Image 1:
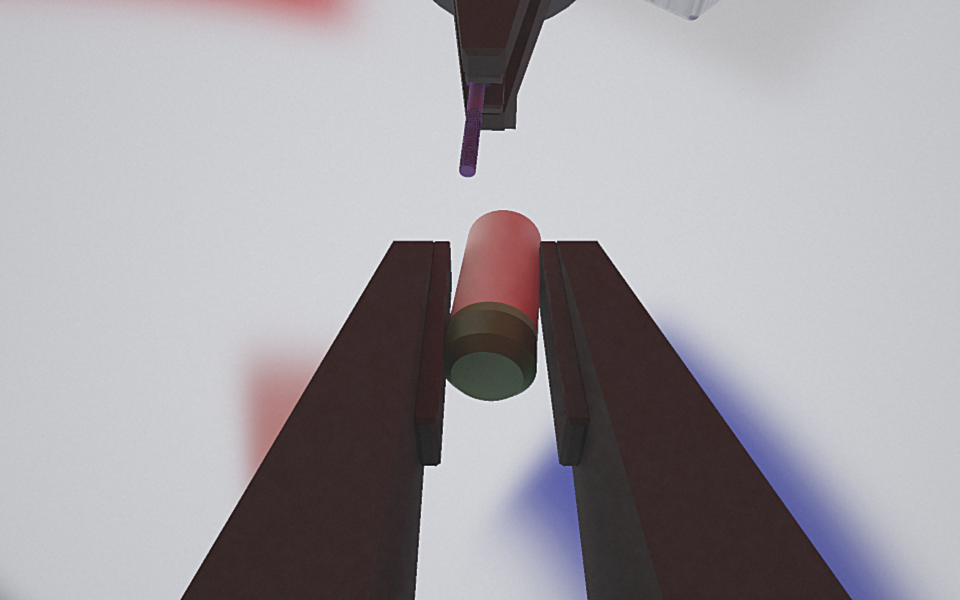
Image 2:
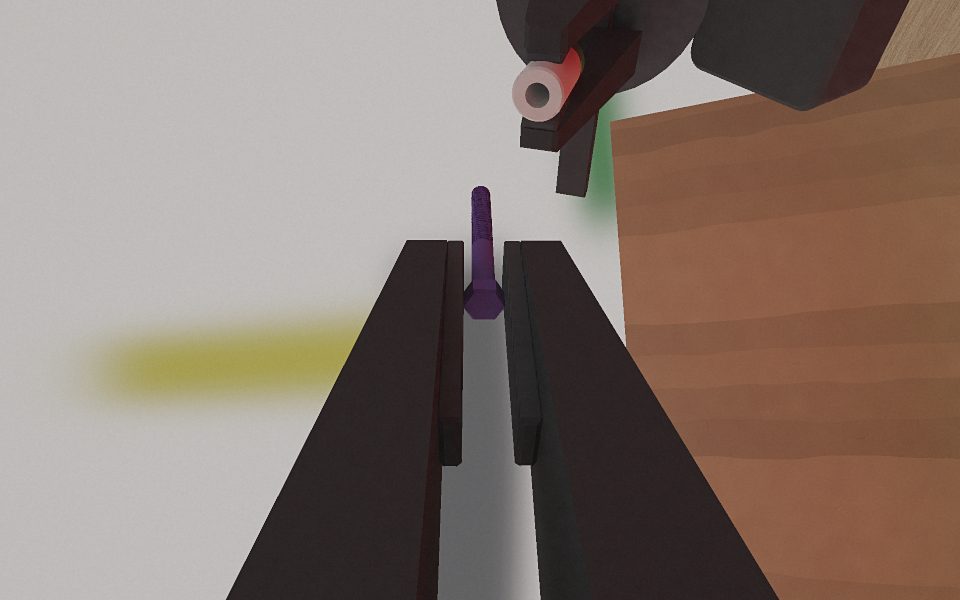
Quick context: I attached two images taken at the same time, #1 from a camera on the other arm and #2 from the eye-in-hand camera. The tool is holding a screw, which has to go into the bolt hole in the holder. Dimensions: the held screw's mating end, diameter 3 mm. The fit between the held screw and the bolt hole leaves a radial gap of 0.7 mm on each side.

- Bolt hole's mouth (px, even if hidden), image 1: (504, 240)
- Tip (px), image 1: (467, 171)
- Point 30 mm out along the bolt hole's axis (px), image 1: (516, 144)
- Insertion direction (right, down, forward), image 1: [-0.11, 0.64, -0.76]
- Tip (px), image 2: (480, 193)
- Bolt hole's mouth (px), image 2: (537, 95)
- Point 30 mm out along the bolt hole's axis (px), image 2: (488, 163)
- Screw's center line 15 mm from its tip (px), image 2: (482, 249)
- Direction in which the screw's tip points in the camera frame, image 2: [-0.01, -0.64, 0.76]
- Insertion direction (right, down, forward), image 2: [0.30, -0.59, 0.75]
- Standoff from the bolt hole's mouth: 24.1 mm
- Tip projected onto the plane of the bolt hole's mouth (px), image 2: (519, 136)
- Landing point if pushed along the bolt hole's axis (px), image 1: (445, 253)
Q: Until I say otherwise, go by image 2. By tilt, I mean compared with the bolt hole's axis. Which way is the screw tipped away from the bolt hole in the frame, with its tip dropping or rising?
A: rising
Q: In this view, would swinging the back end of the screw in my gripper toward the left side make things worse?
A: No
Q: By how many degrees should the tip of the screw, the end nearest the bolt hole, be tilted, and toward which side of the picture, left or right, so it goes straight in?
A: 18° to the right
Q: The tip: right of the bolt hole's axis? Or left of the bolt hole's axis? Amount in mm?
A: 2.9 mm left
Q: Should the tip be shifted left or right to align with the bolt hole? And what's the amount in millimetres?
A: 2.9 mm right
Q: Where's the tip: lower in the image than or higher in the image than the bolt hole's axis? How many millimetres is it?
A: 7.9 mm lower
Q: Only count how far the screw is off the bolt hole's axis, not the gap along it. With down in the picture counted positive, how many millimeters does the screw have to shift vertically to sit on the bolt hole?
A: -7.9 mm
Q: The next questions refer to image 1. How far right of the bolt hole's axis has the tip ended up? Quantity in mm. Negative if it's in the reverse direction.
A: -7.4
